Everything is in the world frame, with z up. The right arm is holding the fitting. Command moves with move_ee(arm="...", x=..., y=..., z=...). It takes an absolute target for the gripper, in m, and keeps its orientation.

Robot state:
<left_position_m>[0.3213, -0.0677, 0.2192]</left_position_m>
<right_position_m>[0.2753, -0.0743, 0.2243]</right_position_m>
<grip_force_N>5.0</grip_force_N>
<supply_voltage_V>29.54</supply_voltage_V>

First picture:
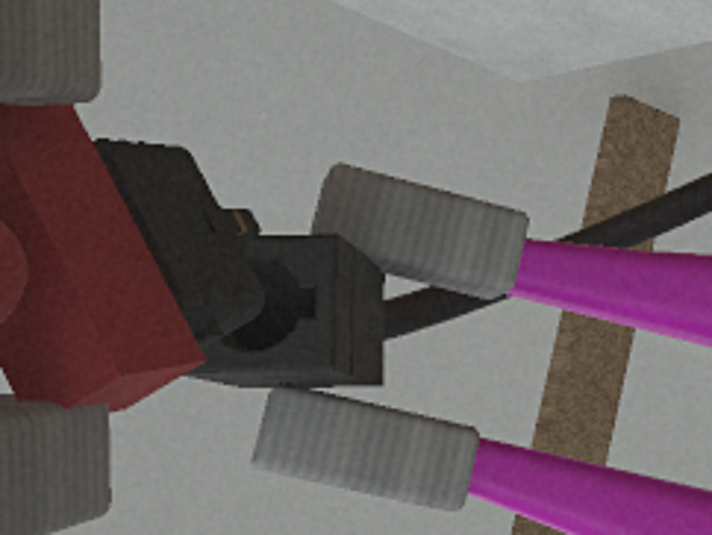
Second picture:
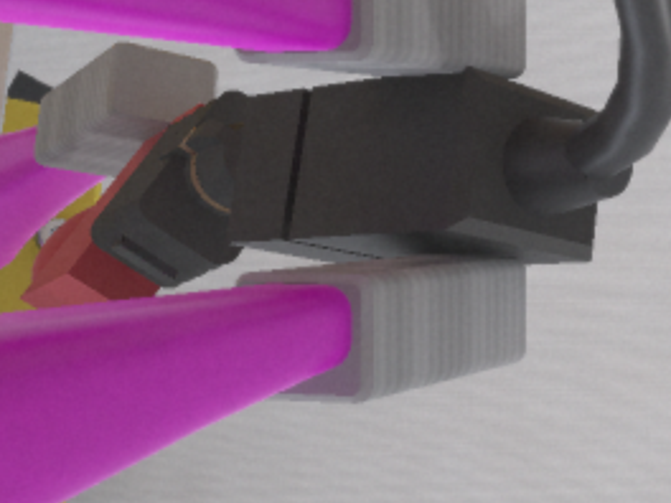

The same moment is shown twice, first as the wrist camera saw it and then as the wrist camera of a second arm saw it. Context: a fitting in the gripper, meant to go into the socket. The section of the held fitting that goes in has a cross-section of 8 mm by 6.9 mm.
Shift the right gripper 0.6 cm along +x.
move_ee(arm="right", x=0.2813, y=-0.0743, z=0.2243)
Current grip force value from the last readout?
5.0 N
